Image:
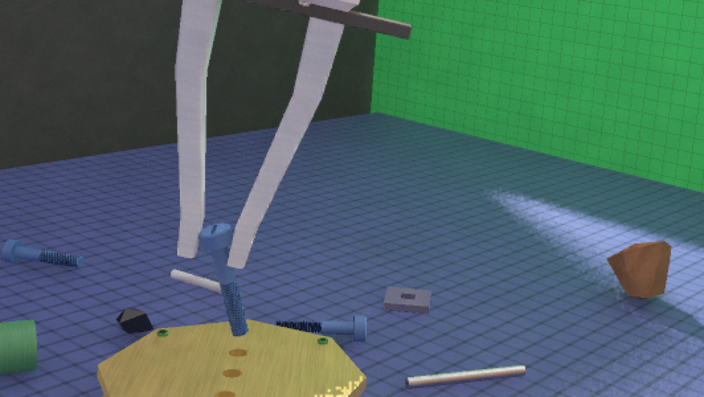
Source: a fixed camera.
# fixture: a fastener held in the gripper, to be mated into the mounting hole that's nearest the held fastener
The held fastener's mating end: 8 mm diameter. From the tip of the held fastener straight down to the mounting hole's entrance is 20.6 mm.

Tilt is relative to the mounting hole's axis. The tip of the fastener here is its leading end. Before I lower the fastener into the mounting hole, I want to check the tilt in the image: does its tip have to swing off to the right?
No
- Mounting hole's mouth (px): (232, 373)
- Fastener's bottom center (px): (240, 333)
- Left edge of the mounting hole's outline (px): (222, 373)
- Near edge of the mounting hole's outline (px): (231, 377)
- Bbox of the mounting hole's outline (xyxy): [222, 369, 242, 377]
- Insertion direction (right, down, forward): [-0.09, 0.98, 0.19]
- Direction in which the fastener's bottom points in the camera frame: [0.17, 0.95, 0.27]
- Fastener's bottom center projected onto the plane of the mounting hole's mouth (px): (238, 373)
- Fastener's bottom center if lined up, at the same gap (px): (234, 332)
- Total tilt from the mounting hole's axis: 16°
